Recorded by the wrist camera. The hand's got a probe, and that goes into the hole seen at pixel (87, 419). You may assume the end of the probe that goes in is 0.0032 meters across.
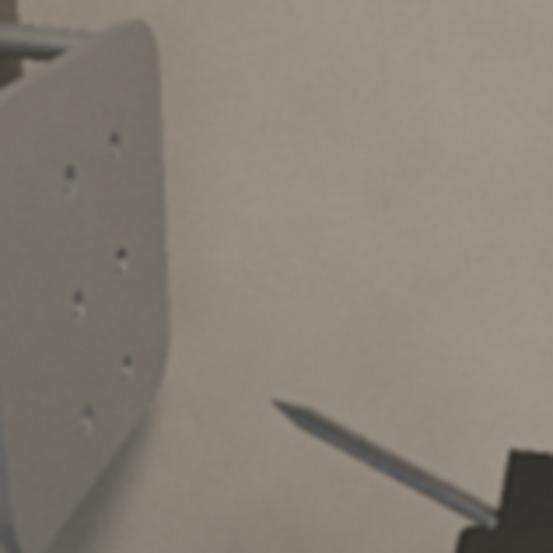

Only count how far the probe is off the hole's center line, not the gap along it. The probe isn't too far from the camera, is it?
No, it isn't.
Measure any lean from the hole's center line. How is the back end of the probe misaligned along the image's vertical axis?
Tilted down
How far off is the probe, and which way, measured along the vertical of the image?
5.4 mm toward the top
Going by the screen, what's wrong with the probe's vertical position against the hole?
It's high
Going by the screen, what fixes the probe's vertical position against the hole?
Bring it lower
